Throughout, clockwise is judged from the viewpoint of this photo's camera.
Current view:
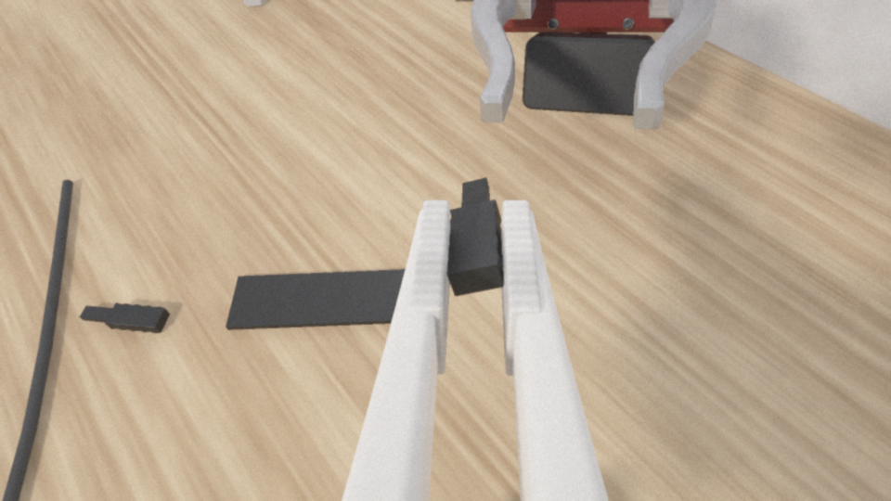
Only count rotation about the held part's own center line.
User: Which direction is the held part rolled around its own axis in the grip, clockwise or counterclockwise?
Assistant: Counterclockwise
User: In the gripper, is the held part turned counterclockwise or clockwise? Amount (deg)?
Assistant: Counterclockwise, 15.1 degrees
